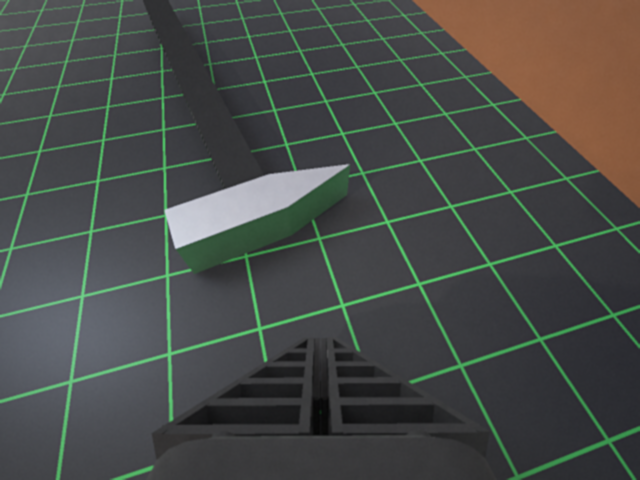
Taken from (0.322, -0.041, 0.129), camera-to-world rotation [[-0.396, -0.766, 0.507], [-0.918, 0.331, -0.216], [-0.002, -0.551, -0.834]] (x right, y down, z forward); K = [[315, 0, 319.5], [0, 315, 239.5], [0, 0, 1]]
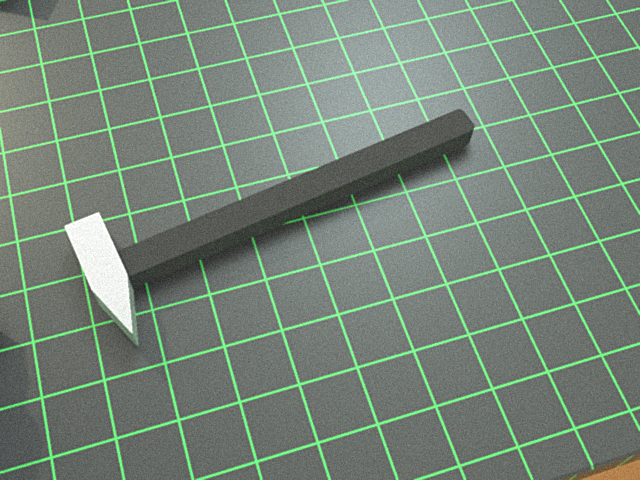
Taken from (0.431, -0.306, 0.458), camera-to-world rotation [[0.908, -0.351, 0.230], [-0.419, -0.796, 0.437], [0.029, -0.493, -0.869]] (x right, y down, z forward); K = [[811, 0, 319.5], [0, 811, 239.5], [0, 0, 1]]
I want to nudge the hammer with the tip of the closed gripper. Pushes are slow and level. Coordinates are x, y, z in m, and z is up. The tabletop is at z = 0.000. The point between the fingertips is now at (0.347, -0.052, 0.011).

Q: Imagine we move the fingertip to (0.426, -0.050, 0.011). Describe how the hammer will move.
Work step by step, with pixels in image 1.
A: The push goes from (320, 356) to (251, 204).
In image 1, it goes mostly up.
The center of mass is at (239, 184).
The push's line passes through the center of mass.
Pushing up, through the center of mass, slides it with almost no turn.
Answer: It slides along with almost no turn.

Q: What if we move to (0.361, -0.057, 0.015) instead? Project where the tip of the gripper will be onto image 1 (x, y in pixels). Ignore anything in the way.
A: (318, 313)

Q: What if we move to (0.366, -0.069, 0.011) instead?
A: (339, 295)

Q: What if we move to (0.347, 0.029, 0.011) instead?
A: (76, 466)

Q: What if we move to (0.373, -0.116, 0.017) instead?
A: (431, 233)
